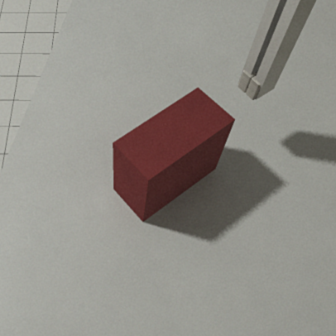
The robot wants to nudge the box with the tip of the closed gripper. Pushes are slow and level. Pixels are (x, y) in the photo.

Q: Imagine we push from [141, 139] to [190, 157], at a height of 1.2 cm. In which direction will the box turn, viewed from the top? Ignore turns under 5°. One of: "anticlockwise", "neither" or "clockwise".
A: clockwise
